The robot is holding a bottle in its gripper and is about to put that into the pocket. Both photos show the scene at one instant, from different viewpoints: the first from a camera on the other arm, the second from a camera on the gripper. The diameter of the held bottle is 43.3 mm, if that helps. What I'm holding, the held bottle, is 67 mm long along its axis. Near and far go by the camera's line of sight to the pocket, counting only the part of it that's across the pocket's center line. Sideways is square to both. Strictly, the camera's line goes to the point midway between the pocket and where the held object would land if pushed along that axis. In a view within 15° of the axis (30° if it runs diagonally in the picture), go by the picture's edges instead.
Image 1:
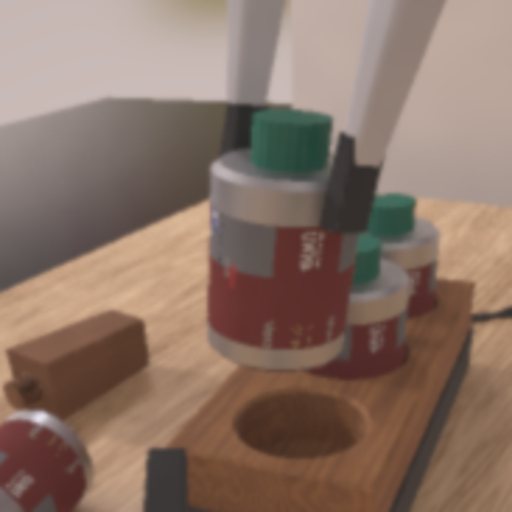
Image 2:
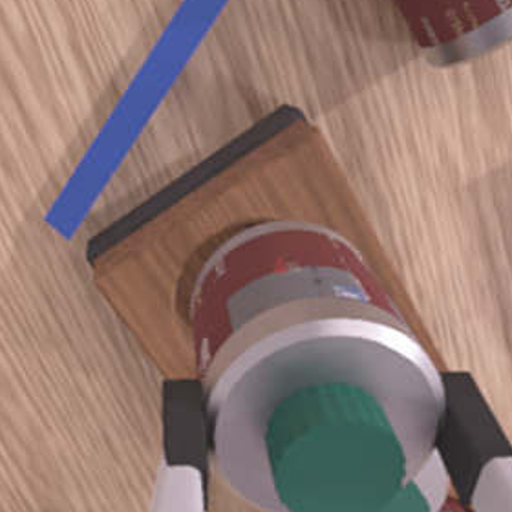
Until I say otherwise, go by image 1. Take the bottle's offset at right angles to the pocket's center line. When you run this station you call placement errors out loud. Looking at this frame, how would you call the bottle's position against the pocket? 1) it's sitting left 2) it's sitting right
1
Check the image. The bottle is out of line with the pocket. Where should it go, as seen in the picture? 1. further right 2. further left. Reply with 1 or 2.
1
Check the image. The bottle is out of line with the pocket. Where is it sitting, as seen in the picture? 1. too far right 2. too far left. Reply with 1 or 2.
2
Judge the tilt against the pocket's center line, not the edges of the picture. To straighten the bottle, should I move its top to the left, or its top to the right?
Top to the left
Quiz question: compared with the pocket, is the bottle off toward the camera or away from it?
Toward it
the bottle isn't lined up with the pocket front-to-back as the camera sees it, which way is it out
forward, toward the camera
